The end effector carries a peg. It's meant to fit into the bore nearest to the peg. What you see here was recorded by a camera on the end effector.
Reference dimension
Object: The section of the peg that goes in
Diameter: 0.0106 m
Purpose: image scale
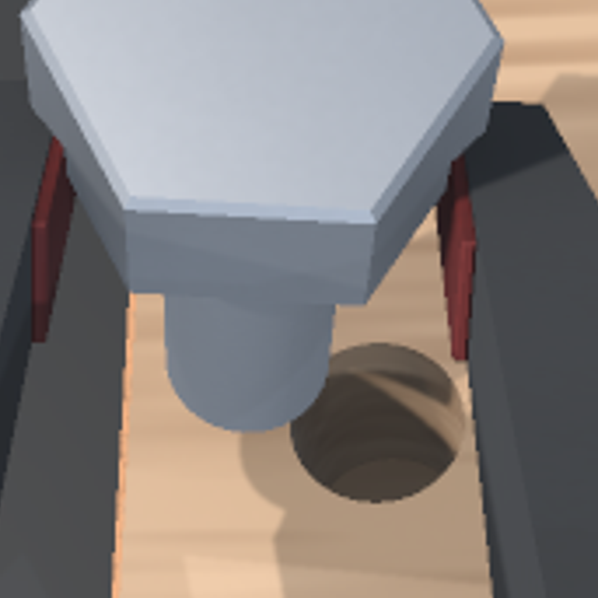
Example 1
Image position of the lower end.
[247, 355]
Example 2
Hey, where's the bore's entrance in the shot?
[376, 421]
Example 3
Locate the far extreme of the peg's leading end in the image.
[235, 281]
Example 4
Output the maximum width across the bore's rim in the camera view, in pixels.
175
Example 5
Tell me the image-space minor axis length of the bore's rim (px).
159
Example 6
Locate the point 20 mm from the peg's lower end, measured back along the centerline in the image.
[253, 223]
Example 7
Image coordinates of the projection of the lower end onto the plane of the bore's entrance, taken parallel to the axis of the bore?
[261, 420]
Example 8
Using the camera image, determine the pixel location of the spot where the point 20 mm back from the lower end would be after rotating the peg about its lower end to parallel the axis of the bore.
[213, 203]
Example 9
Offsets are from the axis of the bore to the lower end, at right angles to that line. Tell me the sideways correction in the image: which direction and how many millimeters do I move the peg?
Right, 7.6 mm
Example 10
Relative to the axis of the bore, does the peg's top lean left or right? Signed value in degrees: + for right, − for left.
6
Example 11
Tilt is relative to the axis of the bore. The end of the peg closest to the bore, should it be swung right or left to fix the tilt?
It should be swung right.
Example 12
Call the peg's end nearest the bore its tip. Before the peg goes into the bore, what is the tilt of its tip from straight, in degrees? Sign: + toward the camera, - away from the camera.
-5°
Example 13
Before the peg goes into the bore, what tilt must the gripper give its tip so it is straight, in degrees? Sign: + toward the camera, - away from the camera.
+5°
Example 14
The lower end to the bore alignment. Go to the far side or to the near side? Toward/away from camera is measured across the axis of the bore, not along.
near side
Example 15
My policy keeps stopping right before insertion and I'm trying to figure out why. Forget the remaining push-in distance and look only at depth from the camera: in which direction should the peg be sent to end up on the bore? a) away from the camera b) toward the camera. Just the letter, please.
b
